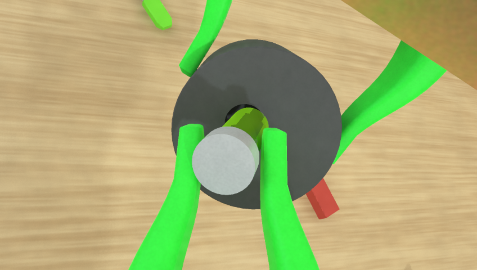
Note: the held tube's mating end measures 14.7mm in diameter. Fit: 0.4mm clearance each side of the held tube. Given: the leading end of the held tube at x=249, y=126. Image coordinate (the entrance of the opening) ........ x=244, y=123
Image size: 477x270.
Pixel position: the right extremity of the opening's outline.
x=264, y=121
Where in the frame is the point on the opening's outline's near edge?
x=243, y=104
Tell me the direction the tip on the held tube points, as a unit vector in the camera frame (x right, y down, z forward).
[0.21, -0.28, 0.94]
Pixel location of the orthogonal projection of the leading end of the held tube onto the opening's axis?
x=244, y=125
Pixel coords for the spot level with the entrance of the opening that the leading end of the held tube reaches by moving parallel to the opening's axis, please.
x=249, y=123
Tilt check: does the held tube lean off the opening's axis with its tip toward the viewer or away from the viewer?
away
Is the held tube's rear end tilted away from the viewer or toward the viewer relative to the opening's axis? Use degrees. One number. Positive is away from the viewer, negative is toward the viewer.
-2
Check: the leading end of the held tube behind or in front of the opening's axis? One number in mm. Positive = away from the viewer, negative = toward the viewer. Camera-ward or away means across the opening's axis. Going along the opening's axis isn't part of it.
0.3
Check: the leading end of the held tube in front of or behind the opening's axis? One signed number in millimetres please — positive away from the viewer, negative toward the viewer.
0.3
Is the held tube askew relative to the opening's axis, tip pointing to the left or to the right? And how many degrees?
right, 12°
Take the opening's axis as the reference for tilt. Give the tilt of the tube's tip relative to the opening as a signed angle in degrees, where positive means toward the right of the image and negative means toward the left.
+12°
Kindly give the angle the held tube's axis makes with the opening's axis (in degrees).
12°
